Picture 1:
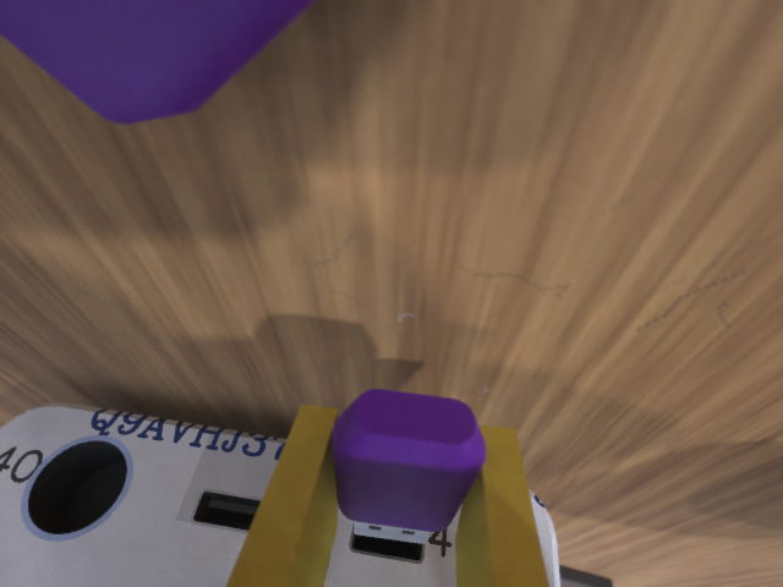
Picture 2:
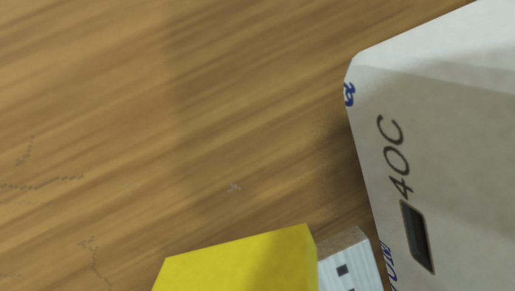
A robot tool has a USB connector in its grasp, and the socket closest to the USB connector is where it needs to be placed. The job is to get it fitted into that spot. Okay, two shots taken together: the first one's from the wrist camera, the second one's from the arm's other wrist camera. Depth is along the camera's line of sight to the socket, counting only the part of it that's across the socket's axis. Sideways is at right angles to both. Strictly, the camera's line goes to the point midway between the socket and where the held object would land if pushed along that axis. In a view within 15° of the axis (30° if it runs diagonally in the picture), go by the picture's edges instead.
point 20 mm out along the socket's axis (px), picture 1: (394, 515)
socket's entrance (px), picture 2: (417, 237)
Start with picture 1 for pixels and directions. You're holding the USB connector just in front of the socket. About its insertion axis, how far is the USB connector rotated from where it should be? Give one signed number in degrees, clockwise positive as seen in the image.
-2°
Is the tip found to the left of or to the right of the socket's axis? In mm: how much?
0 mm
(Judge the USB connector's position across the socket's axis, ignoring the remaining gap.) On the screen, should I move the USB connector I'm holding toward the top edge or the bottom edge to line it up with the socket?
bottom
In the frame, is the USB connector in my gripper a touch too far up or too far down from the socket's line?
up
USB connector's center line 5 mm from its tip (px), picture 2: (344, 271)
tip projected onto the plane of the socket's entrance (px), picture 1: (388, 534)
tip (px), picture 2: (370, 259)
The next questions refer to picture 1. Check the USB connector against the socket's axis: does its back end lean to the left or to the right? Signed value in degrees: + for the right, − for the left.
0
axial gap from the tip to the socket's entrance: 9 mm
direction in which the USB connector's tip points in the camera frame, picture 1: [-0.06, 0.67, 0.74]
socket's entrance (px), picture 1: (388, 538)
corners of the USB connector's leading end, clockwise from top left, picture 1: (358, 506), (426, 515), (425, 544), (353, 534)
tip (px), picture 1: (391, 525)
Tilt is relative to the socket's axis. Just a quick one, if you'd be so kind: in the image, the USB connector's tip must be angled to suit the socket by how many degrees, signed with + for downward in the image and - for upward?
-4°
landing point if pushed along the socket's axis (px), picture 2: (414, 235)
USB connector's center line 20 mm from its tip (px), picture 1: (400, 483)
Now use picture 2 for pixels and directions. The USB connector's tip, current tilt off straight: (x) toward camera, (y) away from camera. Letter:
x
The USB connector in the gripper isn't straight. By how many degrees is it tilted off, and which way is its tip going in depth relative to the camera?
3°, tip toward the camera
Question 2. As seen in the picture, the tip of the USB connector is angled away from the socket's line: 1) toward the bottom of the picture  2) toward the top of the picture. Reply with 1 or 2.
1
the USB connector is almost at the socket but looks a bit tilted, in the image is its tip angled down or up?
its tip is angled down.
